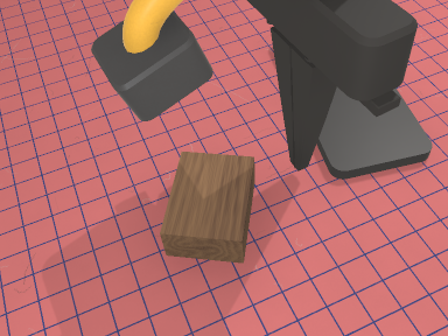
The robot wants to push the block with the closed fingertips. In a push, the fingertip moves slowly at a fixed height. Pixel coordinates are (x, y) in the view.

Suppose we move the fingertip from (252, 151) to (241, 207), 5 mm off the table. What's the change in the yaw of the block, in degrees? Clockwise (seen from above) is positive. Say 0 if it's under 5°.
32

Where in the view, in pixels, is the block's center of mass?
(211, 205)

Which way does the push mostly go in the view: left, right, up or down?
down
